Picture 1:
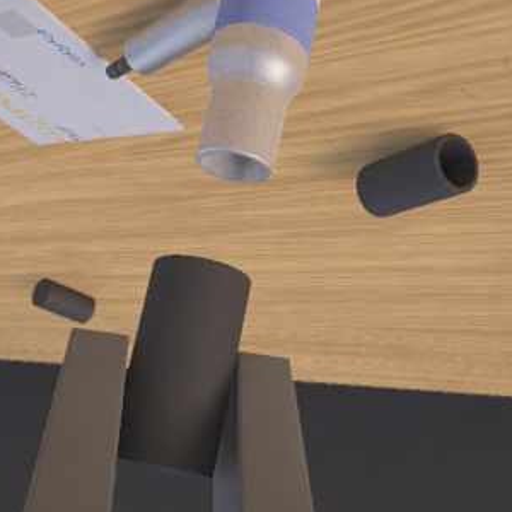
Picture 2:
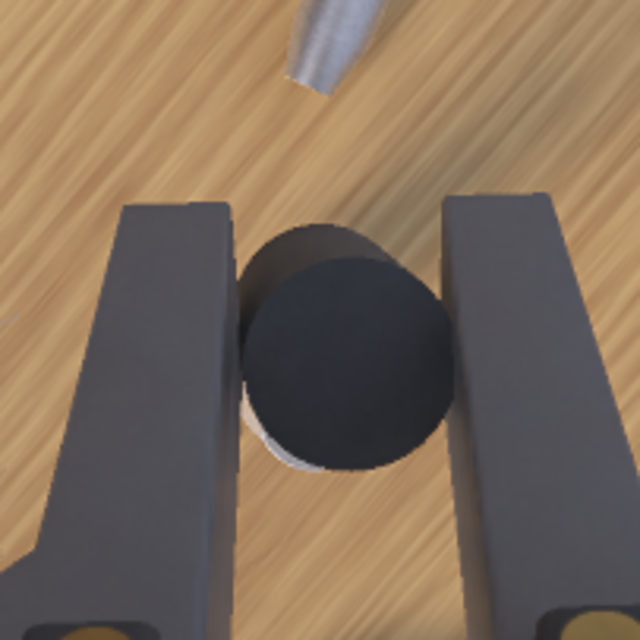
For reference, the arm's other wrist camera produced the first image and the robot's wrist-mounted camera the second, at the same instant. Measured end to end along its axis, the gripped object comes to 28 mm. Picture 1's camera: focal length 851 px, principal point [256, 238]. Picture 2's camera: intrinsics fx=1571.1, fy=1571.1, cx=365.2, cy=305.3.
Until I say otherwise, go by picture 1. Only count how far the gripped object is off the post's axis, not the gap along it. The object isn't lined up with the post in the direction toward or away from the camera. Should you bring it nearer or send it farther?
Nearer
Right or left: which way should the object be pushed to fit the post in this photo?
It should be pushed to the right.
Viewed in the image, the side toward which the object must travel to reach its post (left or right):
Right
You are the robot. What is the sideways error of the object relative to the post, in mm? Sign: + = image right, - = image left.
-1.0 mm
